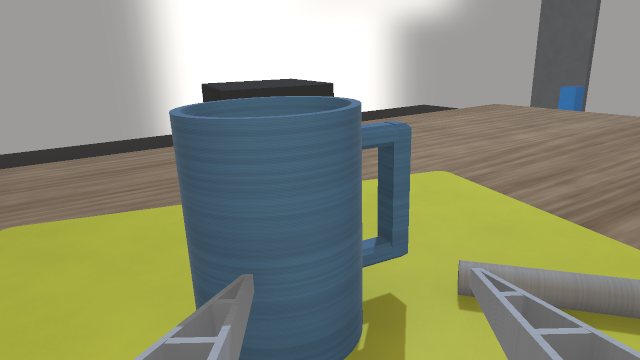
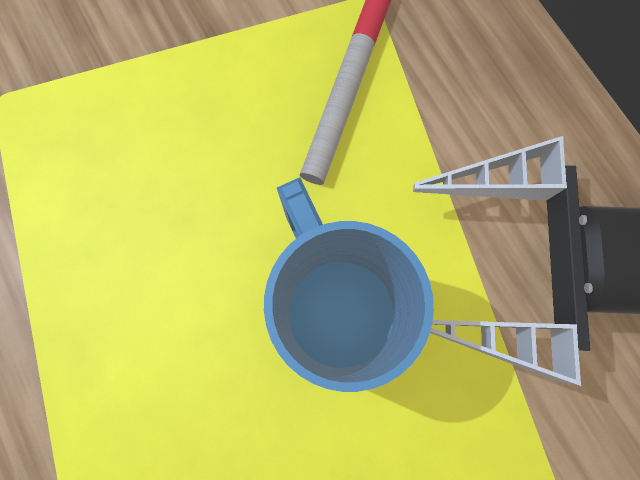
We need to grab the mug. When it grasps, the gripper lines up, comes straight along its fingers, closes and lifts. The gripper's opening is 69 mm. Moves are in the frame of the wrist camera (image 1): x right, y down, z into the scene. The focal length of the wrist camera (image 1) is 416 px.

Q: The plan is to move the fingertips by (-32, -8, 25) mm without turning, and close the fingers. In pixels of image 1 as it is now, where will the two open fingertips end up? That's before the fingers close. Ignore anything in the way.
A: (180, 245) and (362, 240)

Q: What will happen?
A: It's held firmly, and lifts cleanly.
